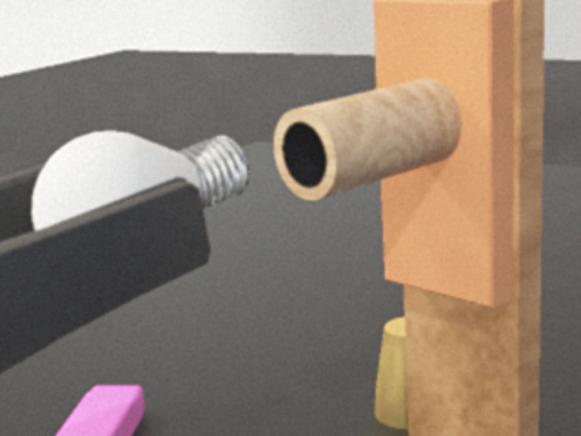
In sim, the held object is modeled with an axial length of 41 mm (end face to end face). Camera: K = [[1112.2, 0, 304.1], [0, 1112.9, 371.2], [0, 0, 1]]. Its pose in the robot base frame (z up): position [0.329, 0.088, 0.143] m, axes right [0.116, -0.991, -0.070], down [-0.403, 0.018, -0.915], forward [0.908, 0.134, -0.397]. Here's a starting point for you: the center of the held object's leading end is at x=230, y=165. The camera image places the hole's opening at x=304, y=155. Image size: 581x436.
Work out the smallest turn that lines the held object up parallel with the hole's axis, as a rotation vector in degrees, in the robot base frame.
[3, 4, -2]
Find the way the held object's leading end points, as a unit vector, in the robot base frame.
[0.77, -0.63, 0.09]
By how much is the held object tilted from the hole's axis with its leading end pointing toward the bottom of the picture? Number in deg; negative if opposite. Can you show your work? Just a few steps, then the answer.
Leading end at x=230, y=165
10 mm back along its center line: x=189, y=180
If it were straight, that would be at x=188, y=176
The difference has a component of 4.9 px toward the bottom of the picture
At about 5.49 px/mm, that's 4.9 / 5.49 = 0.9 mm
Its tail end leans asin(0.9 / 10) = 5° that way, so its leading end points toward the top of the picture
Answer: -5
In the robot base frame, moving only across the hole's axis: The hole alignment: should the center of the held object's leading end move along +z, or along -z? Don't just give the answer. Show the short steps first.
Move toward the bottom of the picture ≈ 1.9 mm, along [-0.18, -0.21, -0.96]
Move to the far side ≈ -0.2 mm, along [0.63, 0.73, -0.28]
z: 1.9 × -0.96 + -0.2 × -0.28 = -1.8 mm
Answer: -z
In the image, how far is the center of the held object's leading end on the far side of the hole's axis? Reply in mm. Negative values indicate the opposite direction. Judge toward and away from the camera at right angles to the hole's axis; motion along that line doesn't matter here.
0.2
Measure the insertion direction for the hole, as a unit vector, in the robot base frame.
[0.76, -0.65, 0.00]
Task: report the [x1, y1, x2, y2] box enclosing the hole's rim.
[281, 121, 327, 188]
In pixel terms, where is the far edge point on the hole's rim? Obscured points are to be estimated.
x=283, y=160
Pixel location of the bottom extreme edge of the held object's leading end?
x=240, y=193
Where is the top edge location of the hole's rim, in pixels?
x=295, y=121
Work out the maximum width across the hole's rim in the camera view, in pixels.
68 px
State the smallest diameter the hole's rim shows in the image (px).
44 px
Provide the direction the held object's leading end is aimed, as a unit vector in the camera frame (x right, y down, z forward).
[0.71, -0.40, 0.58]
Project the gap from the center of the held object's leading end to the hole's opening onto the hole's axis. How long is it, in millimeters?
18.4 mm
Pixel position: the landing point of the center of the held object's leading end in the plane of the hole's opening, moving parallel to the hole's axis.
x=301, y=146
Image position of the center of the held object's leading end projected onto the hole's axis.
x=233, y=174
